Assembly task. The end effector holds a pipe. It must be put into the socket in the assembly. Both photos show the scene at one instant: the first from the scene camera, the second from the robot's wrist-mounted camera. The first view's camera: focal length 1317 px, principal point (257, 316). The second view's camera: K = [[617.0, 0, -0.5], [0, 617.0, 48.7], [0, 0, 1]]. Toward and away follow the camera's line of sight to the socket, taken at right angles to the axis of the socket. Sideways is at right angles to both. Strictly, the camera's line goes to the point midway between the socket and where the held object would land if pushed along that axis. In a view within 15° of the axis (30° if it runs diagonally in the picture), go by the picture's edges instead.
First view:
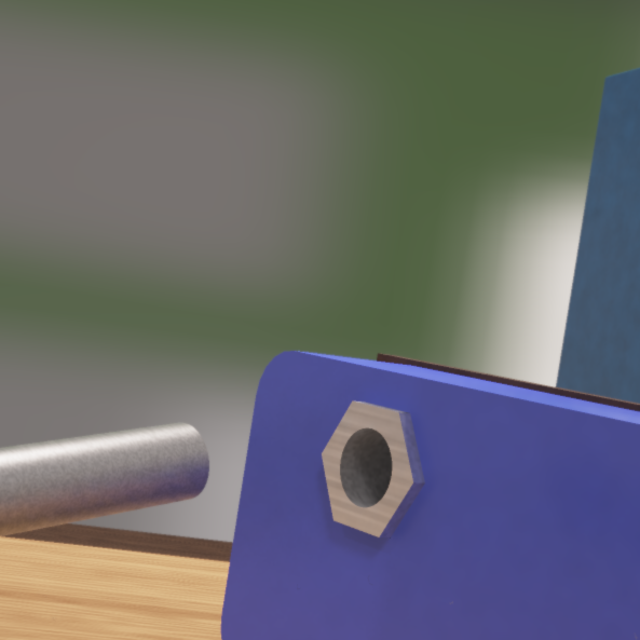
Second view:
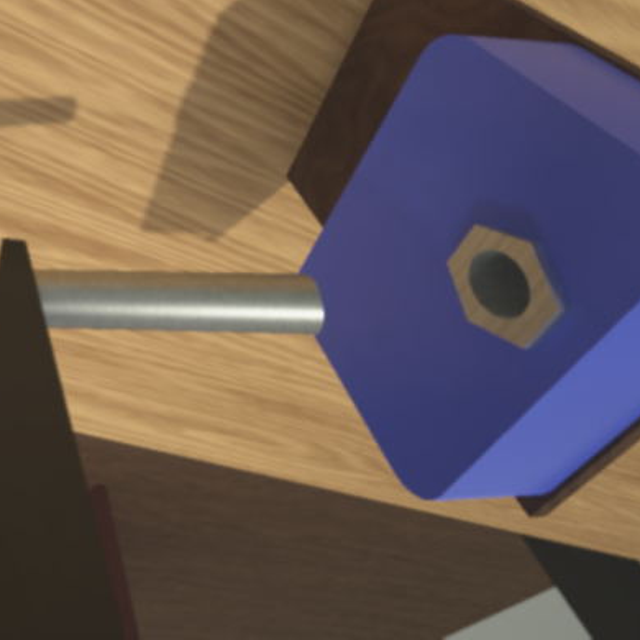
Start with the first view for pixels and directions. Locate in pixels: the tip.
(183, 460)

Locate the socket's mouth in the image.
(365, 467)

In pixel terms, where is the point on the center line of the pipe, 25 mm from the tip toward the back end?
(39, 485)

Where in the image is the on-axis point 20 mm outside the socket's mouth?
(269, 461)

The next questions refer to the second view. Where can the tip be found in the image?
(309, 303)

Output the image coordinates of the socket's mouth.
(497, 283)

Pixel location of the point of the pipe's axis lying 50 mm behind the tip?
(56, 298)

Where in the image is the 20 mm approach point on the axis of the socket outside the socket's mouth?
(411, 283)

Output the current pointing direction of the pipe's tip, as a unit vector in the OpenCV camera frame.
[1.00, 0.00, -0.05]

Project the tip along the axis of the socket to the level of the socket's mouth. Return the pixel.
(483, 303)

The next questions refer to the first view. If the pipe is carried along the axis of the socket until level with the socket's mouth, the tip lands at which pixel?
(388, 473)

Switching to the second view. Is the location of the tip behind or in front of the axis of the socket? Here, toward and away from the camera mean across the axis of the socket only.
Behind

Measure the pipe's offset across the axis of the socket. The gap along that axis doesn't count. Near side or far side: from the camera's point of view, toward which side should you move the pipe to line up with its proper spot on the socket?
Near side

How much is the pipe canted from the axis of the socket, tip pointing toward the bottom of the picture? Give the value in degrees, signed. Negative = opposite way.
+1

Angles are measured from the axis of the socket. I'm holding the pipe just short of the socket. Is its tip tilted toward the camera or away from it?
Toward the camera.

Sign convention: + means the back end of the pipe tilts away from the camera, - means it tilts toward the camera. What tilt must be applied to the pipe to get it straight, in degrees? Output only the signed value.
-13
